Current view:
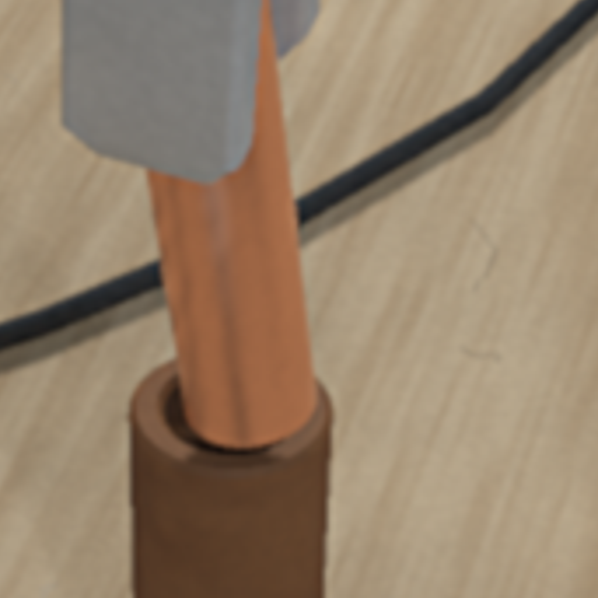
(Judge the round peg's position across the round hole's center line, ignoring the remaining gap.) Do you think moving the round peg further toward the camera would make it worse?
Yes
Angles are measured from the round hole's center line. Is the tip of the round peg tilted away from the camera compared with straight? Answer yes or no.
yes
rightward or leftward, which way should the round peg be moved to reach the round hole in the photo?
leftward
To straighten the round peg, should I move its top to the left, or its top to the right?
Top to the right
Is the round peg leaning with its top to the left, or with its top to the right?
Top to the left
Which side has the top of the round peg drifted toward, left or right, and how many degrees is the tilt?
Left, 7.0°
